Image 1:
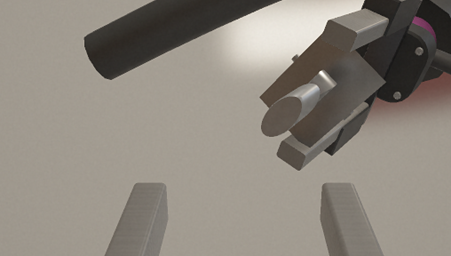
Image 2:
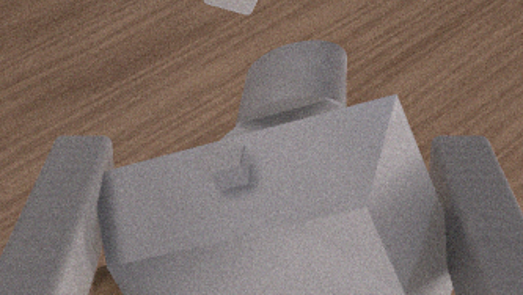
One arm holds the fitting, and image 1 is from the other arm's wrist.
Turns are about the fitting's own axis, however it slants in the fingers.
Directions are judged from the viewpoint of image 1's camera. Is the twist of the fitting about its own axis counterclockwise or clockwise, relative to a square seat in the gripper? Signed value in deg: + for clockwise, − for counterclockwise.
+22

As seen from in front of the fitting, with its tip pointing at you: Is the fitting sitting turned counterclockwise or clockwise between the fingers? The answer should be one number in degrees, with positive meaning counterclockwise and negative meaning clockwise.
-22

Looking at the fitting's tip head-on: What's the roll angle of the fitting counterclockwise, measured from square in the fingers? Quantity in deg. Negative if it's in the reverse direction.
-22

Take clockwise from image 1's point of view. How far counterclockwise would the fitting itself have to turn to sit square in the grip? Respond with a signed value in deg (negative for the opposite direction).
+22
